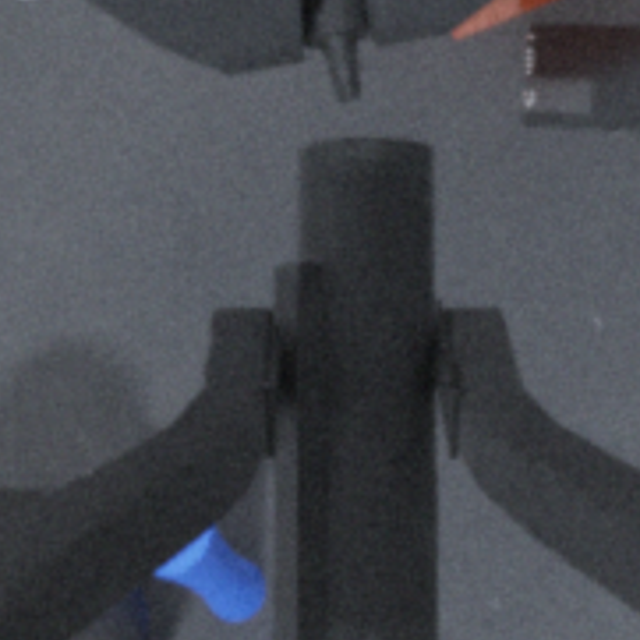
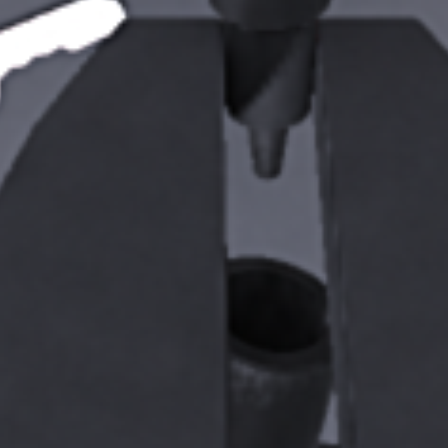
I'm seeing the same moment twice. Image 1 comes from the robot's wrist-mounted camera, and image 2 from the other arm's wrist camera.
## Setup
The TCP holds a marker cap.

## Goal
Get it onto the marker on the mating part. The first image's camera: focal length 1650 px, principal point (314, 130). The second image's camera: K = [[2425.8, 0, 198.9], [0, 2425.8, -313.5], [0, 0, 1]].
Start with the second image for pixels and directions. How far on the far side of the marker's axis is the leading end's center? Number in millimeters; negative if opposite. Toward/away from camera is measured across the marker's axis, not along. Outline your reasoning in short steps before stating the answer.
The second image: leading end at (269, 310), marker at (267, 170)
The first image: leading end at (365, 147), marker at (350, 100)
Let g be the gap along the axis, d the offset away from the second image's camera, and s the offset to the right in the second image
s ≈ 0.3 mm
In the second image it looks 10.0 mm out along the axis: 0.8 g - 0.6 d = 10.0
In the first image it looks 4.4 mm out along the axis: 0.98 g + 0.18 d = 4.4
Solving: g = 6.1 mm, d = -8.6 mm
So: -8.6

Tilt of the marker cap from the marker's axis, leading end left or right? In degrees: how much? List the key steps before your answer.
Leading end at (269, 310)
10 mm back along its center line: (242, 411)
If it were straight, that would be at (267, 415)
The difference has a component of 25.7 px left
At about 13.33 px/mm, that's 25.7 / 13.33 = 1.9 mm
Its rear end leans asin(1.9 / 10) = 11° that way, so its leading end points right
So: Right, 11°
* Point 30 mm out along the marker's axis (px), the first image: (413, 414)
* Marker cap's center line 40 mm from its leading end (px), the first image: (367, 608)
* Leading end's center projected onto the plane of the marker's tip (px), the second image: (270, 244)
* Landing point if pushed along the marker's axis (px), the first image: (352, 82)
